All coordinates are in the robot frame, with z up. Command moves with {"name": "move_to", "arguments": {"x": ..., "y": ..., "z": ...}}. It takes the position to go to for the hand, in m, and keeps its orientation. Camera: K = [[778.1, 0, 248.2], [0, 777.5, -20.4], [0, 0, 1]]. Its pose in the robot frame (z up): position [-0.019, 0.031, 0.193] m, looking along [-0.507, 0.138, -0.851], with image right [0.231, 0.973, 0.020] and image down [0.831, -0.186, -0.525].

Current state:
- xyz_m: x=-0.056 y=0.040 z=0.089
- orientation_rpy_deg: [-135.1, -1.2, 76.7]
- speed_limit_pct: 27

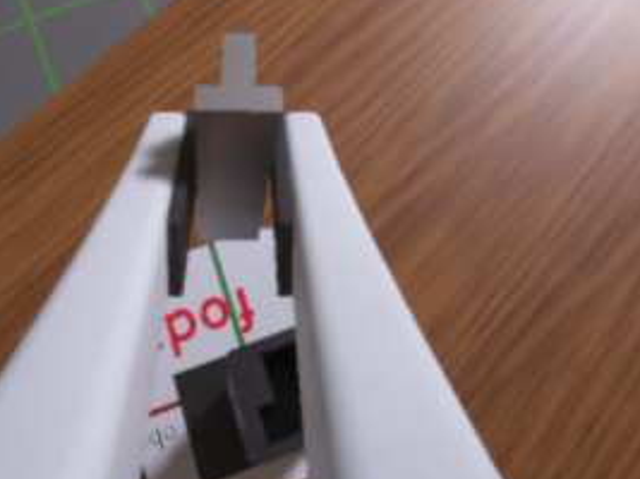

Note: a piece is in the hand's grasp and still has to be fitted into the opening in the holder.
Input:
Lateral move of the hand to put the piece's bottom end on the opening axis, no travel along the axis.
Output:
{"name": "move_to", "arguments": {"x": -0.029, "y": 0.043, "z": 0.089}}
